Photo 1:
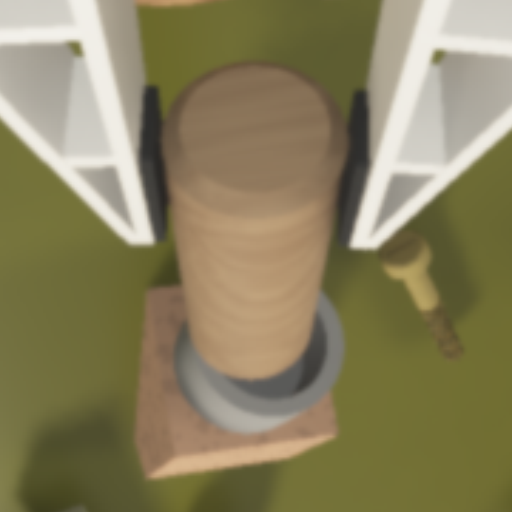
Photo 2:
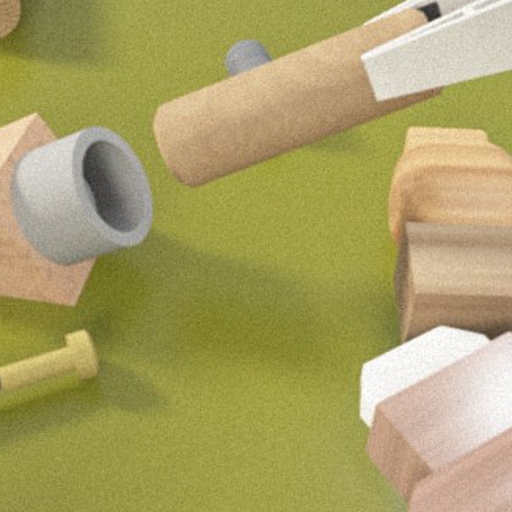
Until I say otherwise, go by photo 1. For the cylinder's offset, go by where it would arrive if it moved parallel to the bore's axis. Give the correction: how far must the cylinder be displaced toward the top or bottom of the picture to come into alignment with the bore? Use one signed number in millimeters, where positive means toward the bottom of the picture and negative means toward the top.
-1.2 mm

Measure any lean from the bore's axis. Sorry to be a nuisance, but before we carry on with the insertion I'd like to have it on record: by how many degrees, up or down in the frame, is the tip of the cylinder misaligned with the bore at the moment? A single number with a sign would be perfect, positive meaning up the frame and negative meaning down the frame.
-3.6°

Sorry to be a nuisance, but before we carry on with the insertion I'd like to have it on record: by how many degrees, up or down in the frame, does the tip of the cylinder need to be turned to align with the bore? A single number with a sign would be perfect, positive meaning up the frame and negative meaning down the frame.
+3.6°

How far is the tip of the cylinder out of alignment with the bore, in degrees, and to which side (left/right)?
15.1 degrees, right

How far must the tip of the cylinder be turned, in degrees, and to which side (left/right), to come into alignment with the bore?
15.1 degrees, left

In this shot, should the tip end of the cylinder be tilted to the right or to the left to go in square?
It should be tilted to the left.

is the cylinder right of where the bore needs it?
no
